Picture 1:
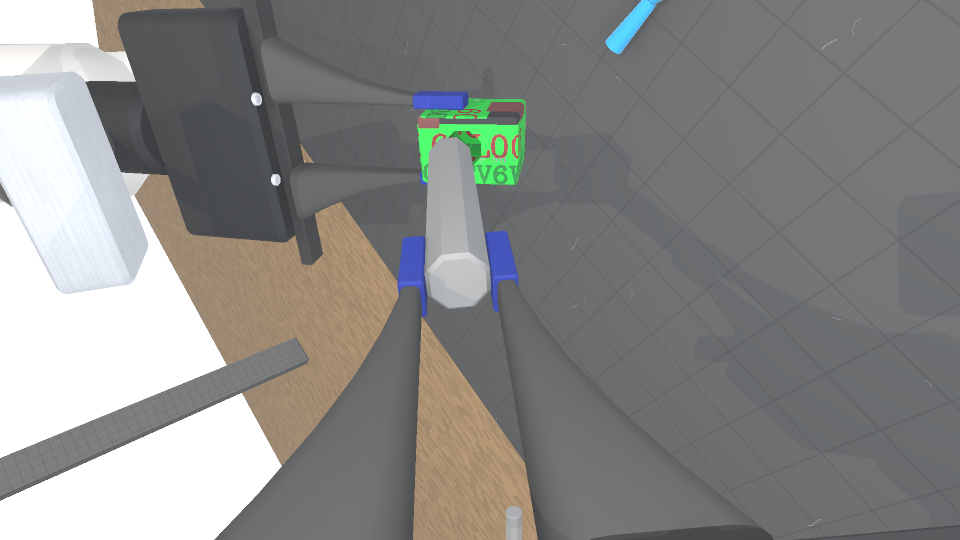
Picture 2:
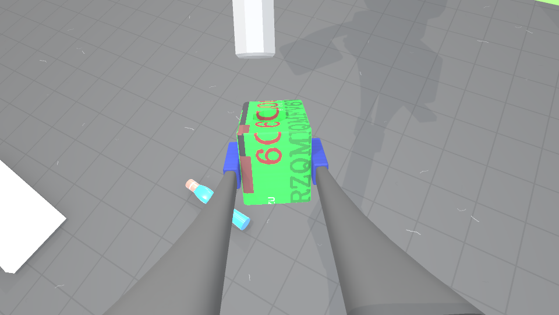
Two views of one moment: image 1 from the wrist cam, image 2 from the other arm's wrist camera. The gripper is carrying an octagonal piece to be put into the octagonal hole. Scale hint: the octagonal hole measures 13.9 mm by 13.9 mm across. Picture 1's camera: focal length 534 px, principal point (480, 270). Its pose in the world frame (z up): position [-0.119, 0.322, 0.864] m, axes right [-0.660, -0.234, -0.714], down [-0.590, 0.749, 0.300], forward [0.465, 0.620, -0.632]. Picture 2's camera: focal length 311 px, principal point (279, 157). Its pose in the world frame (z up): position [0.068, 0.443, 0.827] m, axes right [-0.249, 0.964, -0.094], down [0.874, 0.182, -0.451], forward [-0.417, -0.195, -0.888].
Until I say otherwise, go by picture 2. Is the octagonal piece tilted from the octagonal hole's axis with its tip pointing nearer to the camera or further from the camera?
nearer
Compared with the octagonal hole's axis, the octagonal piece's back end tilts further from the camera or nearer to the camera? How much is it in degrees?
further, 13.5°
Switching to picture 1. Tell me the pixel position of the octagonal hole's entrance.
(462, 149)
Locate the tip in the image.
(450, 156)
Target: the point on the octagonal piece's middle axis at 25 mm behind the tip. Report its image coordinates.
(451, 184)
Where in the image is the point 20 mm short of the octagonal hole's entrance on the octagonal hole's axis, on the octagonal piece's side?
(451, 167)
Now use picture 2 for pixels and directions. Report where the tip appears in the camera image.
(255, 57)
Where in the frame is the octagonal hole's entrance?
(271, 115)
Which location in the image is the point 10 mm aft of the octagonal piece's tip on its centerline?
(254, 27)
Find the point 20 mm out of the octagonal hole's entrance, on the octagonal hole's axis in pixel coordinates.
(268, 62)
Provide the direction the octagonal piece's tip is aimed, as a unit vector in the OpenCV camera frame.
[0.03, 0.97, 0.23]
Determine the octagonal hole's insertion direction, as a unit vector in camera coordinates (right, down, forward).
[0.04, 0.89, 0.45]
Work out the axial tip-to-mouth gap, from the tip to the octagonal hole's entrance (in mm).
22.0 mm
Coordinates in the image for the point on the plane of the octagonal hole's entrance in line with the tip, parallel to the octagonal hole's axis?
(259, 116)
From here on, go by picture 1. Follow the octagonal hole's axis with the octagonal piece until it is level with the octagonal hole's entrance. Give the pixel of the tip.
(462, 137)
